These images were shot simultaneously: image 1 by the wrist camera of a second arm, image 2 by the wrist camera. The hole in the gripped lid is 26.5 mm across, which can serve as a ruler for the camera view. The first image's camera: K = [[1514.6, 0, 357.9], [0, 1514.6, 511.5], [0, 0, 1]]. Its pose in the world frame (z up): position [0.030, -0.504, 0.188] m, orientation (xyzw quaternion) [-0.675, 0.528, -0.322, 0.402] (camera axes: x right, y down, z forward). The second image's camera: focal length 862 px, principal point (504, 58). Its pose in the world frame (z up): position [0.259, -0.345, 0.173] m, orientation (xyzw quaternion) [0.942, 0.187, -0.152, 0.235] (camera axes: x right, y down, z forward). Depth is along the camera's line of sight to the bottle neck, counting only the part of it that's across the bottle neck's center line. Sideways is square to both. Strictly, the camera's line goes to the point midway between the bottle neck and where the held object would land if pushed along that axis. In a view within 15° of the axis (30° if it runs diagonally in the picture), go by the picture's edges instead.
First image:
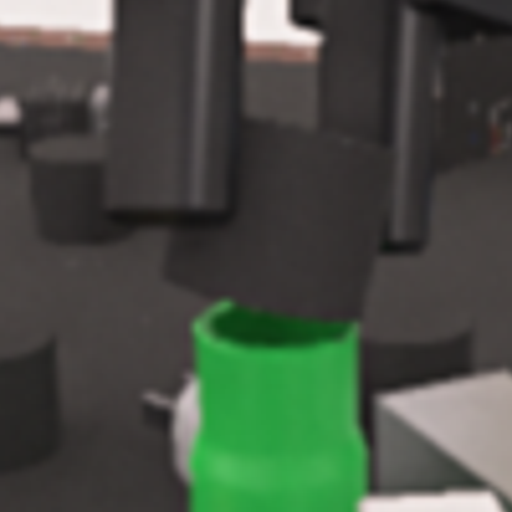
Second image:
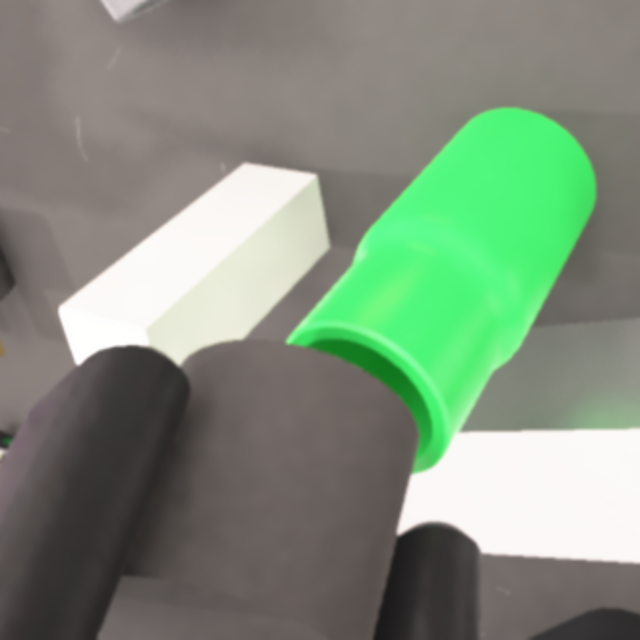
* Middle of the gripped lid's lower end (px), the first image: (261, 297)
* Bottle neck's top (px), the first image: (276, 322)
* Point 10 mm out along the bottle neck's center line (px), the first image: (275, 259)
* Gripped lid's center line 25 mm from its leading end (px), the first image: (297, 127)
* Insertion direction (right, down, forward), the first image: [-0.01, 0.88, 0.47]
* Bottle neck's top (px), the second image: (361, 403)
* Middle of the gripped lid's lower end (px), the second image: (298, 412)
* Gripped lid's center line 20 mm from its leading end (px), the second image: (232, 590)
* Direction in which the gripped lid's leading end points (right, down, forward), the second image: [0.16, -0.61, 0.78]
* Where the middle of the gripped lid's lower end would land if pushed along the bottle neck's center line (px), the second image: (324, 378)
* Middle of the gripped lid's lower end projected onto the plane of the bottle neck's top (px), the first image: (261, 335)
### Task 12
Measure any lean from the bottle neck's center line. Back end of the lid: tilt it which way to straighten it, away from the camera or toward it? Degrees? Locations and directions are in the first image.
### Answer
Toward the camera, 13°
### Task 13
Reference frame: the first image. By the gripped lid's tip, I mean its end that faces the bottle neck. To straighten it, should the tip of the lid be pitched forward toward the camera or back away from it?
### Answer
The tip should be pitched back away from the camera.
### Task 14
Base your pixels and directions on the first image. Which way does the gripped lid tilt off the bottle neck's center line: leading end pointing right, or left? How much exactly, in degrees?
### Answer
Left, 13°
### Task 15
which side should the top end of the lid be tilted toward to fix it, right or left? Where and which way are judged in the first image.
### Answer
left
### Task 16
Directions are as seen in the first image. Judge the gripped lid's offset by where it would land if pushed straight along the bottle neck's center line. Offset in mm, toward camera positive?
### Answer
5 mm
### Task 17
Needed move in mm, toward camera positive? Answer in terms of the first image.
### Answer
-5 mm
